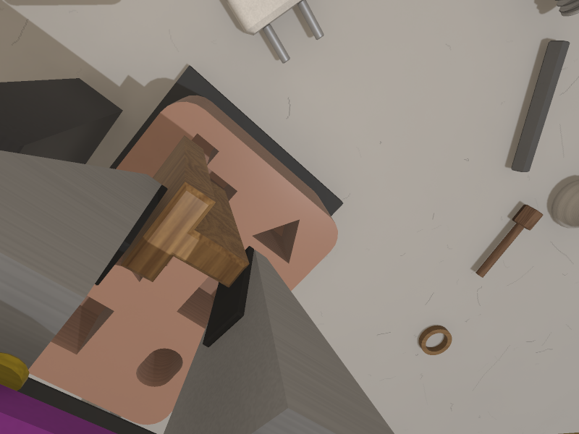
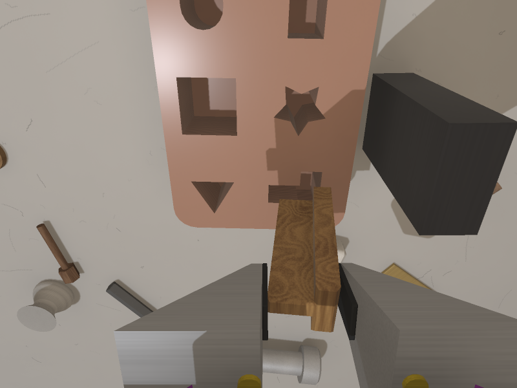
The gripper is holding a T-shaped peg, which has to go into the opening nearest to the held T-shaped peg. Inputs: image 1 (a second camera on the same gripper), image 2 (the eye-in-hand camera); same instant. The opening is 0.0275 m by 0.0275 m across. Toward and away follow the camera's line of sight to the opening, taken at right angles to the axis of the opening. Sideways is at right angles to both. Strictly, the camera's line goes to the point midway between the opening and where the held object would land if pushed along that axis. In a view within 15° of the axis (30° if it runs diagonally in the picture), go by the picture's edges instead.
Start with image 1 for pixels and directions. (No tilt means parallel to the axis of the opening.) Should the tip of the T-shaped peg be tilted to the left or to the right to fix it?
The tip should be tilted to the right.
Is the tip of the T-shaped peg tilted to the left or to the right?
The tip is tilted to the left.
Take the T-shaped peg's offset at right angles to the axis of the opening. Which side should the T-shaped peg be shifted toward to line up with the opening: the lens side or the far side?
the far side
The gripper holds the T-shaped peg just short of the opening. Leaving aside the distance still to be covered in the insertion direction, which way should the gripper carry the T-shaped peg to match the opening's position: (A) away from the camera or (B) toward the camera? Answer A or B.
A
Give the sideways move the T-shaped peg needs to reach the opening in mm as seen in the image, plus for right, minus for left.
+4.0 mm
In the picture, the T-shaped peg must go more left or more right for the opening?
More right
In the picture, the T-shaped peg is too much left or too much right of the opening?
Too much left
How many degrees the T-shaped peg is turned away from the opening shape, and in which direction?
1.8° counterclockwise
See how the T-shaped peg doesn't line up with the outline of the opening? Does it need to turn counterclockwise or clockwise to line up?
clockwise
